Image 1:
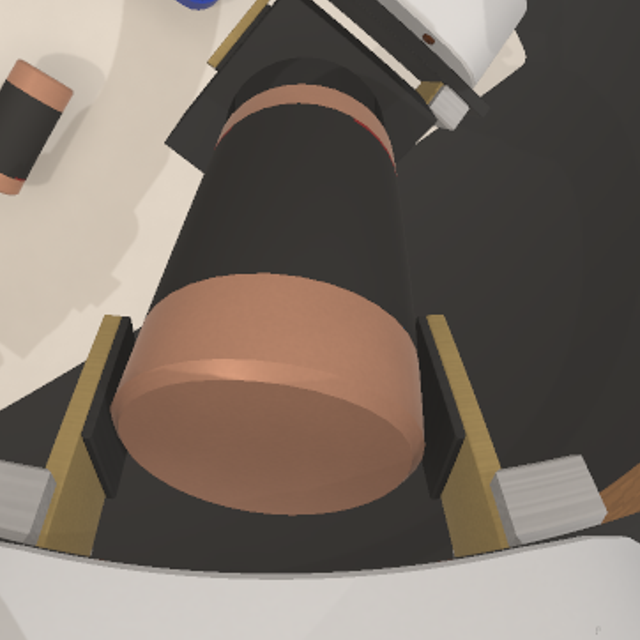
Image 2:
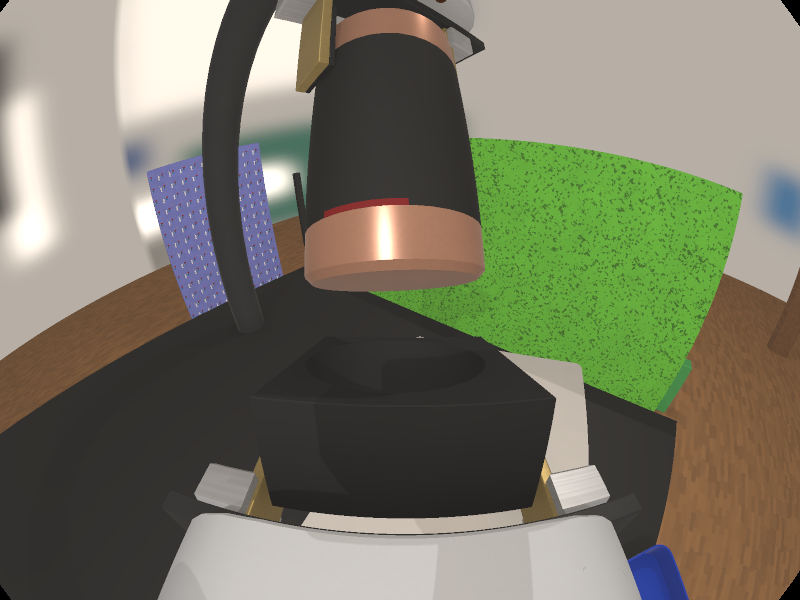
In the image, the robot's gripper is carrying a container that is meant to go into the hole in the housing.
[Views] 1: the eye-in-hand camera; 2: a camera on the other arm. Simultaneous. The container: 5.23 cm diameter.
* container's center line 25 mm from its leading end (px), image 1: (298, 214)
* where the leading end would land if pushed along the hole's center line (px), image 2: (395, 359)
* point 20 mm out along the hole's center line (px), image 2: (395, 293)
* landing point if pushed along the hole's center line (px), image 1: (304, 135)
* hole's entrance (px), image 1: (304, 136)
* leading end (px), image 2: (395, 283)
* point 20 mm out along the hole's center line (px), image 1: (304, 159)
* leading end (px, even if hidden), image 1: (304, 163)
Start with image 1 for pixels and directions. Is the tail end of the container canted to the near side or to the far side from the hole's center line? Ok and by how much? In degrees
7.8° to the far side
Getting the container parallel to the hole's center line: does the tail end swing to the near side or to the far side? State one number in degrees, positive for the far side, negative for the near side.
-7.8
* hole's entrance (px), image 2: (395, 359)
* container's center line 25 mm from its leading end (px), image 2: (391, 203)
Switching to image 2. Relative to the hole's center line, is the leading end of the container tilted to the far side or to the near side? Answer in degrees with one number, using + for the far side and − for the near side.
-8.2
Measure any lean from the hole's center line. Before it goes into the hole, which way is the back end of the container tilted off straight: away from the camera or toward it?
The back end is tilted 8.2° away from the camera.
